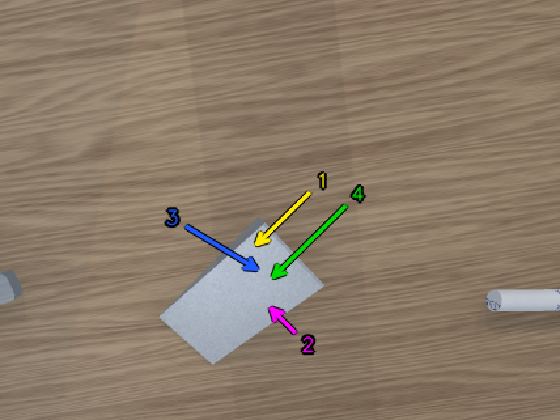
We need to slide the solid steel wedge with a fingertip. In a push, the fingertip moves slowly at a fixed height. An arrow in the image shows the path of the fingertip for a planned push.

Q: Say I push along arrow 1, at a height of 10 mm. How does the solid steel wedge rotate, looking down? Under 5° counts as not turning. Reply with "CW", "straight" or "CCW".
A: CCW
